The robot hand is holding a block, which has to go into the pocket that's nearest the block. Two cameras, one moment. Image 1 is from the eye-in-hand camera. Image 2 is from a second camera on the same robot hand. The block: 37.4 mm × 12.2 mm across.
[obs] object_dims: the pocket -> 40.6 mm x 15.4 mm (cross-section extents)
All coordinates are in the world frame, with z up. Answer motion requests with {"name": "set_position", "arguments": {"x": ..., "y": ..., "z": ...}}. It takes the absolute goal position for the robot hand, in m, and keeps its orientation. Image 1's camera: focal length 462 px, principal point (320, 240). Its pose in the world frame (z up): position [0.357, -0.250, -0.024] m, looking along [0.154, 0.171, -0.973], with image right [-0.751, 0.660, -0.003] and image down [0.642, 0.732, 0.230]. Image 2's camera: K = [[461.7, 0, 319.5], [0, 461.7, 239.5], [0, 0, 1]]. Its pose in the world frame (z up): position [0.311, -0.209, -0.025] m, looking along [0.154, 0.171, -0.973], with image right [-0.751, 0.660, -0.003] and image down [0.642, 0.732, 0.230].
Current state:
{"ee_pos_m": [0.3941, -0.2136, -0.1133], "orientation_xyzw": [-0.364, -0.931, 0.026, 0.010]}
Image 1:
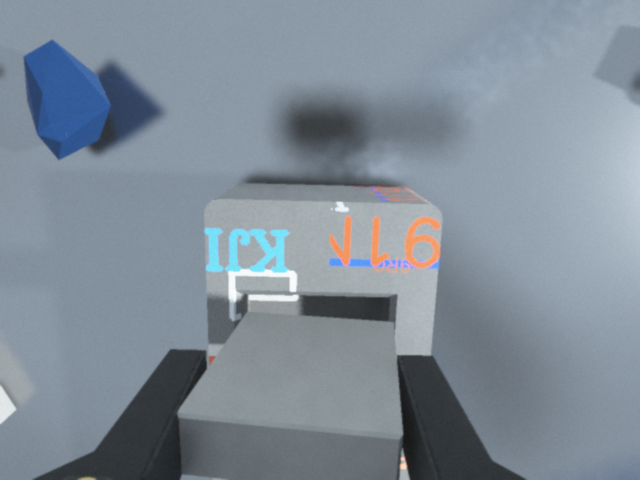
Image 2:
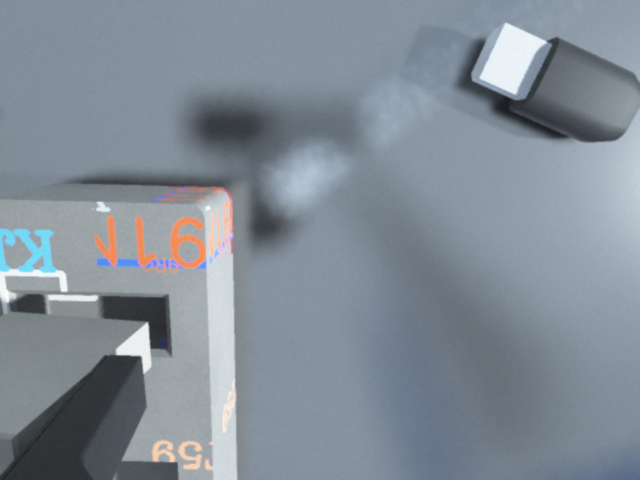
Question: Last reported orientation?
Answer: [-0.364, -0.931, 0.026, 0.010]
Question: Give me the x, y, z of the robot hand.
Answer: [0.3941, -0.2136, -0.1133]
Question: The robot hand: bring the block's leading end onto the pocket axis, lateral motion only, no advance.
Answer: {"name": "set_position", "arguments": {"x": 0.3944, "y": -0.2149, "z": -0.1133}}
